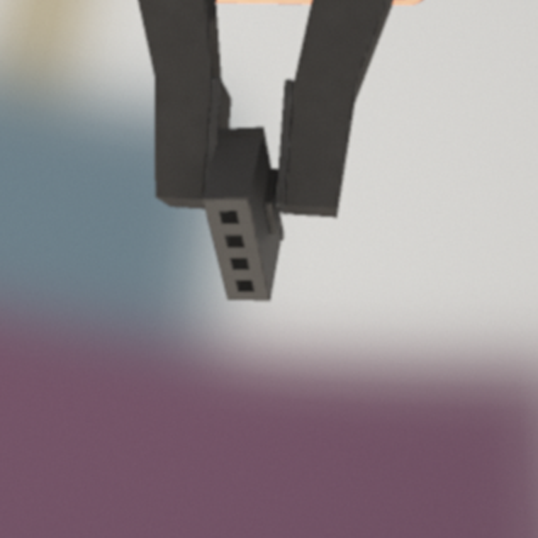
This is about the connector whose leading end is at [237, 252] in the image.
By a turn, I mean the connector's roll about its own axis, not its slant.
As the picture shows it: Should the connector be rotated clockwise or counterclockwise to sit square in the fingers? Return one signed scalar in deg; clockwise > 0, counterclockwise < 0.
8
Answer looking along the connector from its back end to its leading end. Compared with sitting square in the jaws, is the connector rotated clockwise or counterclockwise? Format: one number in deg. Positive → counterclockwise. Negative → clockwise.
-8
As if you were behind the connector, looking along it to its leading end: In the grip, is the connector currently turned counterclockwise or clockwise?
clockwise
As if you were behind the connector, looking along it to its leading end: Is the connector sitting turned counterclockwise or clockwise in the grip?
clockwise
